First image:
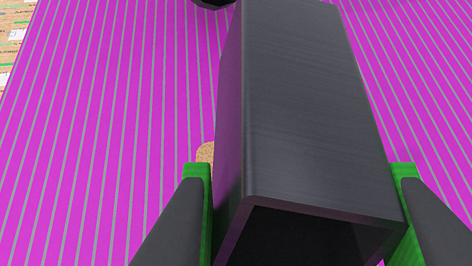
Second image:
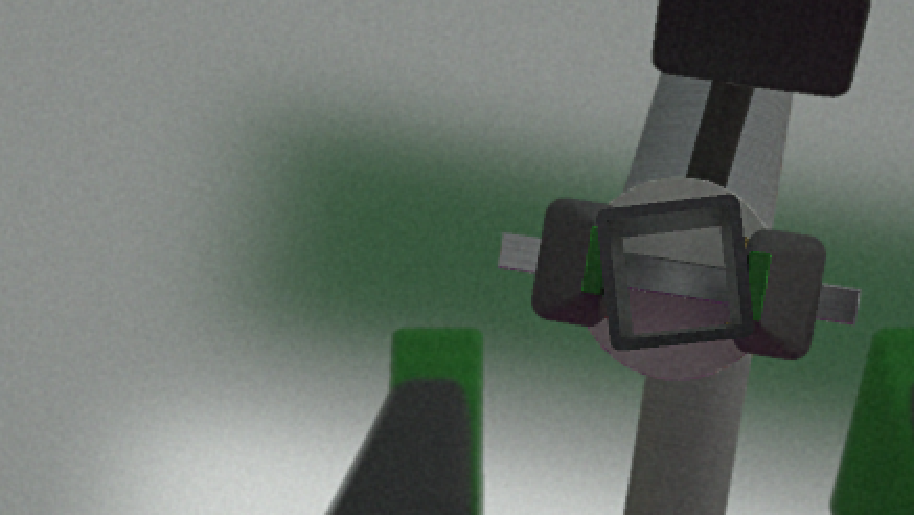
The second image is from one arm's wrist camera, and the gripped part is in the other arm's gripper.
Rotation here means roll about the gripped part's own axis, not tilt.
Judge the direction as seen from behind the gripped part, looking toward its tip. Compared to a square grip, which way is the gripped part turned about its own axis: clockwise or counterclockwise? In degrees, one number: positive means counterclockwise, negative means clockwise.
-16
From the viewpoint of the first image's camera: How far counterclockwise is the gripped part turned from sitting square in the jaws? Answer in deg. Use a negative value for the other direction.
-16
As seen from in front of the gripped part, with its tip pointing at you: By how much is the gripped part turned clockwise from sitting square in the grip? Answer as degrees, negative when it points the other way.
-16
